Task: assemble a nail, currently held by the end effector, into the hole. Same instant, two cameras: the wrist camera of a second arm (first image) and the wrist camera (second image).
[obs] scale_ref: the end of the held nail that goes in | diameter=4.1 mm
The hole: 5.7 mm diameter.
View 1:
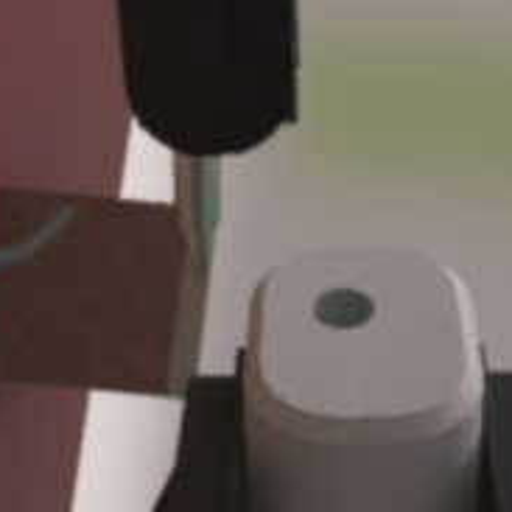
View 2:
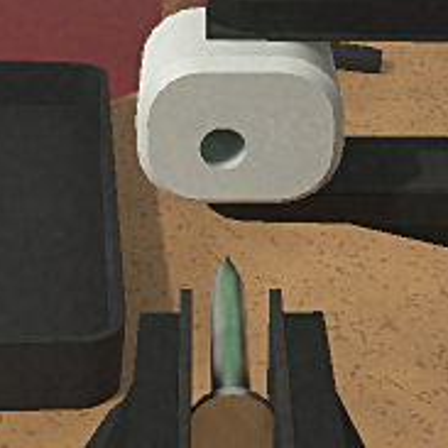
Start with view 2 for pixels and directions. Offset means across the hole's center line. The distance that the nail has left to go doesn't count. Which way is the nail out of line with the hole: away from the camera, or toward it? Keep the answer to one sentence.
It is out of line away from the camera.

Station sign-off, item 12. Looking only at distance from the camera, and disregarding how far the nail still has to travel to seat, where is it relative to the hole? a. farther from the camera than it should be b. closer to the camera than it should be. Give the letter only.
a
